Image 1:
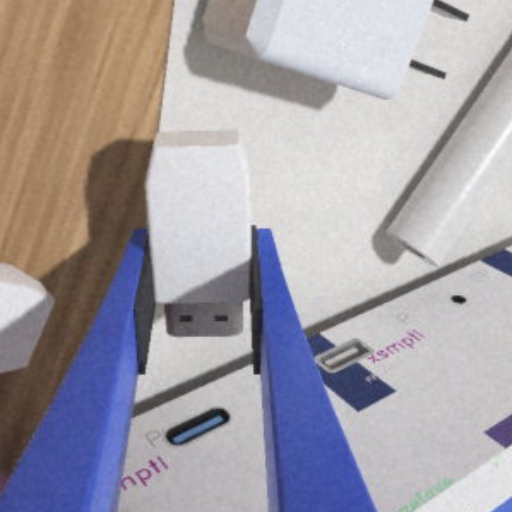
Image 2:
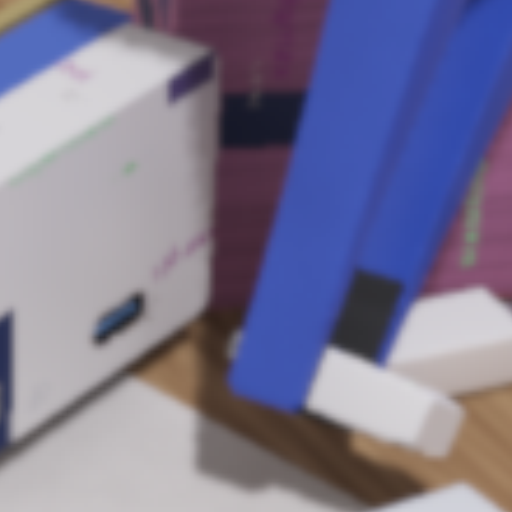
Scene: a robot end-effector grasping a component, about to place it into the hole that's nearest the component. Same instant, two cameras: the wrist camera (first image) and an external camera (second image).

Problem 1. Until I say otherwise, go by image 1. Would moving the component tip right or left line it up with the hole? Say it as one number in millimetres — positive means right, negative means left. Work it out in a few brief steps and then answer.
Tip at (204, 329), hole at (198, 426)
Gap along the axis ≈ 26.4 mm
Pushed straight in, it lands at (207, 435)
Its miss has a component of 8.9 px right
Scale that way ≈ 4.87 px/mm
Offset = 8.9 / 4.87 = 1.8 mm
Answer: -1.8
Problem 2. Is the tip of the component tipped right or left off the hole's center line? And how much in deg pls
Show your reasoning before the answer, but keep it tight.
Tip at (204, 329)
30 mm back along its center line: (198, 179)
If it were straight, that would be at (200, 182)
The difference has a component of 2.3 px left
At about 5.97 px/mm, that's 2.3 / 5.97 = 0.4 mm
Its back end leans asin(0.4 / 30) = 1° that way, so its tip points right
Answer: Right, 1°
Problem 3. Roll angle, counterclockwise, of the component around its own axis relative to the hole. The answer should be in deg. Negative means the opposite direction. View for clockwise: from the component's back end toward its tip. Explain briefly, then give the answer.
Across its tip, its midline runs from (166, 330) to (243, 328)
Matched to the hole, that would run from (171, 342) to (236, 317)
So it's rolled about 34° clockwise
Answer: -34
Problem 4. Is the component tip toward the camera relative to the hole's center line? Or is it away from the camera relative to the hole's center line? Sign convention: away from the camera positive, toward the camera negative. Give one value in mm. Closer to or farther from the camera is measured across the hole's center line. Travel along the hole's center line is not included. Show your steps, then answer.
Image 1: tip at (204, 329), hole at (198, 426)
Image 2: tip at (248, 348), hole at (119, 319)
Let g be the gap along the axis, d the offset away from image 1's camera, and s the offset to the right in image 1
s ≈ 1.8 mm
In image 1 it looks 17.2 mm out along the axis: 0.72 g + 0.69 d - 0.01 s = 17.2
In image 2 it looks -2.7 mm across the axis (down is positive): 1.0 d + 0.06 s = -2.7
Solving: g = 26.6 mm, d = -2.8 mm
Answer: -2.8
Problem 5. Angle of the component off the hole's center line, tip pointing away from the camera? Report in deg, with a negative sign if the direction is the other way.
-3
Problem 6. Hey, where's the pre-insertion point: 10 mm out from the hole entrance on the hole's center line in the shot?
(197, 388)
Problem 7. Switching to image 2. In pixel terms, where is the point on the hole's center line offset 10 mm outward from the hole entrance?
(167, 336)
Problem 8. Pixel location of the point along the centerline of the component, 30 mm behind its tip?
(401, 412)
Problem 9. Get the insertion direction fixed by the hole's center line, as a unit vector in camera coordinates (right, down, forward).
[-0.75, -0.38, 0.55]
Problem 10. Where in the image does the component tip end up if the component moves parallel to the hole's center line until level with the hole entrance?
(119, 302)
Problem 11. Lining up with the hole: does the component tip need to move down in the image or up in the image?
Down
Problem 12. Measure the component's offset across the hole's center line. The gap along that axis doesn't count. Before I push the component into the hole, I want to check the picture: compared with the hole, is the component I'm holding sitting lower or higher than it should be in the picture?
higher
